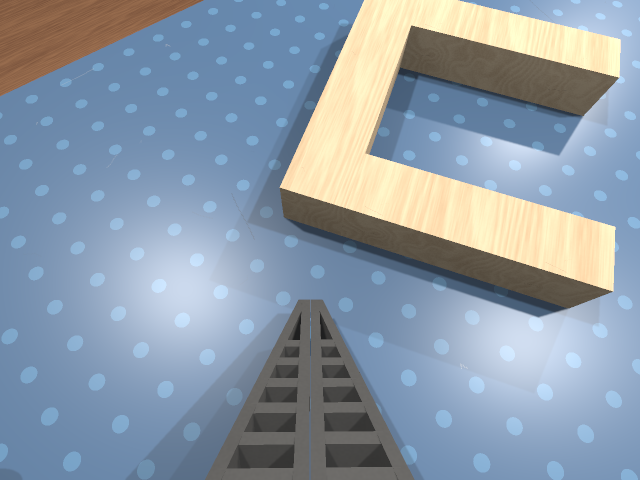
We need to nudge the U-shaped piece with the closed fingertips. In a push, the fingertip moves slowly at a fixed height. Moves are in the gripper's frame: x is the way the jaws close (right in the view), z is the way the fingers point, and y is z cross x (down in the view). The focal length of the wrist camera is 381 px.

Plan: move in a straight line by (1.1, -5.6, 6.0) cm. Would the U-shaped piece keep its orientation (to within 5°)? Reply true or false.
false

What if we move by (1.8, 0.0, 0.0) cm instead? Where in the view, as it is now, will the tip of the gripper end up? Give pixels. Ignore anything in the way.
(363, 310)

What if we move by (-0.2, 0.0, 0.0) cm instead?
(304, 309)
